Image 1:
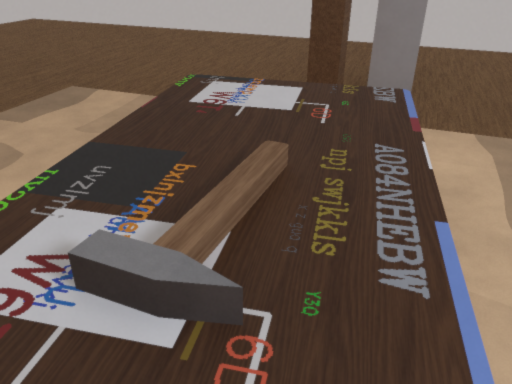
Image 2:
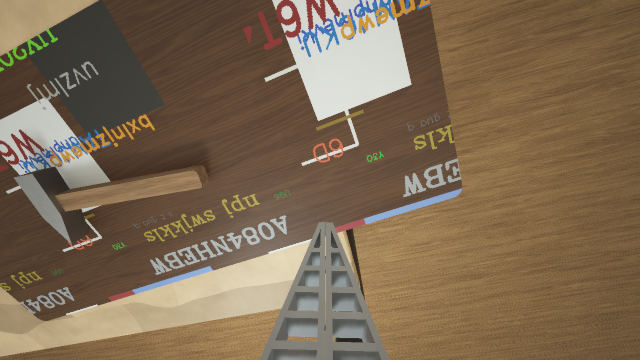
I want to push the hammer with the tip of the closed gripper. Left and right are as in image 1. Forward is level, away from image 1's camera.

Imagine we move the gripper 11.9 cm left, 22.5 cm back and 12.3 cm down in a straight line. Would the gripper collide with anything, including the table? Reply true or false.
true
